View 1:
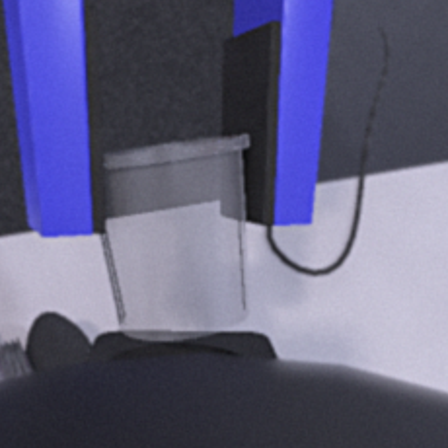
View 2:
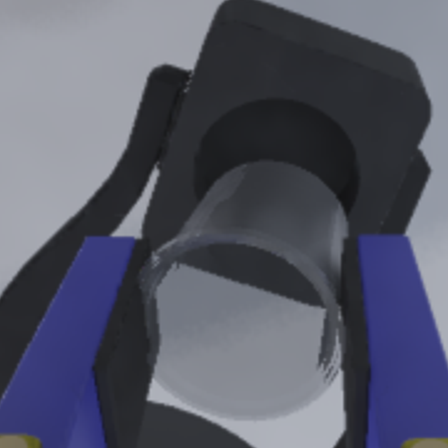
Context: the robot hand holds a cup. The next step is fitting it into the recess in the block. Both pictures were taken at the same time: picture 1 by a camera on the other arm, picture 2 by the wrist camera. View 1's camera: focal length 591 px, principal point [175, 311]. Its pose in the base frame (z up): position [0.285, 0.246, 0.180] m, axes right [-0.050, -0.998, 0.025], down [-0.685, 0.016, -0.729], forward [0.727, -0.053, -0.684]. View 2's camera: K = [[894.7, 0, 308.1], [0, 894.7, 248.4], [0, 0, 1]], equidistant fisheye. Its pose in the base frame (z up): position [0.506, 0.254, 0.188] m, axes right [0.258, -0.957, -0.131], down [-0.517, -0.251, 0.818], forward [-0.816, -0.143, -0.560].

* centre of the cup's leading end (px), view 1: [184, 316]
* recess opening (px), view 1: [178, 365]
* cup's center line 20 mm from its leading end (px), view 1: [171, 221]
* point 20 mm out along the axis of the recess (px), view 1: [178, 277]
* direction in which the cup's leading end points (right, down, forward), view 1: [0.14, 0.95, 0.29]
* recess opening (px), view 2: [276, 177]
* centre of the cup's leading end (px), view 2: [272, 230]
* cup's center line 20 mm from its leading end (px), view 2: [252, 285]
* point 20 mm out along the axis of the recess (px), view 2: [272, 225]
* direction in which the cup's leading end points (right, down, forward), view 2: [0.13, -0.46, 0.88]
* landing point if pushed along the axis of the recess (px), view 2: [274, 200]
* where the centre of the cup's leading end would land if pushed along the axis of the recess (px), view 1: [184, 373]

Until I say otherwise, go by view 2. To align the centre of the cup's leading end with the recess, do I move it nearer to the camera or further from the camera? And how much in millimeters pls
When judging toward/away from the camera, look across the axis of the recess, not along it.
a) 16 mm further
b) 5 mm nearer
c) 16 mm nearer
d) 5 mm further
b

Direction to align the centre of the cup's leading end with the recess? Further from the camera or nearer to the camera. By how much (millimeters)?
nearer, 5 mm

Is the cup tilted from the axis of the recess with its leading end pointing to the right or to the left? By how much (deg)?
right, 8 deg

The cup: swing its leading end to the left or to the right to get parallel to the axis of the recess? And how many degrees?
left, 8 deg

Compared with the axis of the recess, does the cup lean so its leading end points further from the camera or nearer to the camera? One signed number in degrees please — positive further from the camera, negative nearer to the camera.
0

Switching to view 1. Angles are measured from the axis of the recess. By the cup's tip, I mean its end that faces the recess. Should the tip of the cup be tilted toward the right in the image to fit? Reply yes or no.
no

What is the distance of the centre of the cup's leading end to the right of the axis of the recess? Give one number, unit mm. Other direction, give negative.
1

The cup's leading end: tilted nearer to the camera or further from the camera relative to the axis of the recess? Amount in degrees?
further, 2 deg

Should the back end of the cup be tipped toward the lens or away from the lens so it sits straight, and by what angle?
Away from the lens, 2°
